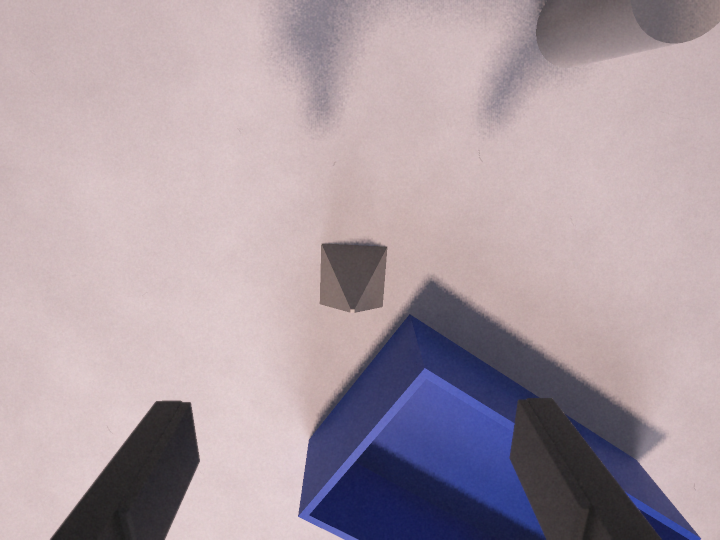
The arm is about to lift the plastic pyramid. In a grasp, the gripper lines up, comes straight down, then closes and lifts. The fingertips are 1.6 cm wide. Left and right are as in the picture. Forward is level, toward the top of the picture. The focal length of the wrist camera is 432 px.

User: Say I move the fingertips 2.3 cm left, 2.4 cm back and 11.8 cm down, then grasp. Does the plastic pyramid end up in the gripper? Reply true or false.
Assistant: true

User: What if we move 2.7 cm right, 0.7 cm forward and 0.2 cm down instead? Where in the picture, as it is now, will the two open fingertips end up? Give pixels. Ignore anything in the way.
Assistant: (324, 396) and (637, 394)

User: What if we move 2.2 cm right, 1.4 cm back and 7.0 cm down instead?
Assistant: (322, 332) and (500, 331)

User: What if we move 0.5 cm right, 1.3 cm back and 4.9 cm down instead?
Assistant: (266, 360) and (470, 359)

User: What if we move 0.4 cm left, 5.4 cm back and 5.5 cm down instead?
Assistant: (254, 447) and (435, 446)
